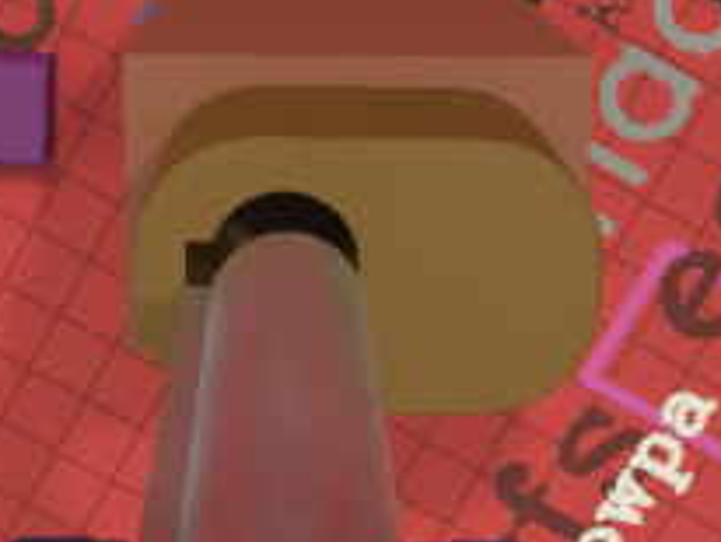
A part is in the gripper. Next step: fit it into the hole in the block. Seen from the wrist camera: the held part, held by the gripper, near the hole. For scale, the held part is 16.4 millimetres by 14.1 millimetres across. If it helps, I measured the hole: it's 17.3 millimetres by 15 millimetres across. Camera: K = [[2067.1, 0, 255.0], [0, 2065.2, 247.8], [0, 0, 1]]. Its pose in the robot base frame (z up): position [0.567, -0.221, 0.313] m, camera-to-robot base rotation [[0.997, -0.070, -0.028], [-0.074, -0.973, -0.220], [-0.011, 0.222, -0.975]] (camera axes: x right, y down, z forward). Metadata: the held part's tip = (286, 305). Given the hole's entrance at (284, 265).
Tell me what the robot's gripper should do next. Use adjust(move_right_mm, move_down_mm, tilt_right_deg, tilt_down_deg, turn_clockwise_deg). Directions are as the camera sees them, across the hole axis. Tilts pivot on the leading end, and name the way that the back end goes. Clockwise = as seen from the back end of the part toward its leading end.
adjust(-0.2, 0.1, 0, 0, 0)
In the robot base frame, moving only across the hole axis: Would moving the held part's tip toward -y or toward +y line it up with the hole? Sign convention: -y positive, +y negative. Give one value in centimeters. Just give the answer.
0.0
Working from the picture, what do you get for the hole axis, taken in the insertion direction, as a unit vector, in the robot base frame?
[0.00, 0.00, -1.00]
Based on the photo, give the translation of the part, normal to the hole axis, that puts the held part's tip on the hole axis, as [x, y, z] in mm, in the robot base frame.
[-0.2, 0.0, 0.0]
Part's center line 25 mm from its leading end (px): (287, 383)
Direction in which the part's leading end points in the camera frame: [0.01, -0.22, 0.98]
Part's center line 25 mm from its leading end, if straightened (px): (287, 383)
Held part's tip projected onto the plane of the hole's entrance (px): (286, 264)
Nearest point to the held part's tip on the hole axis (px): (284, 306)
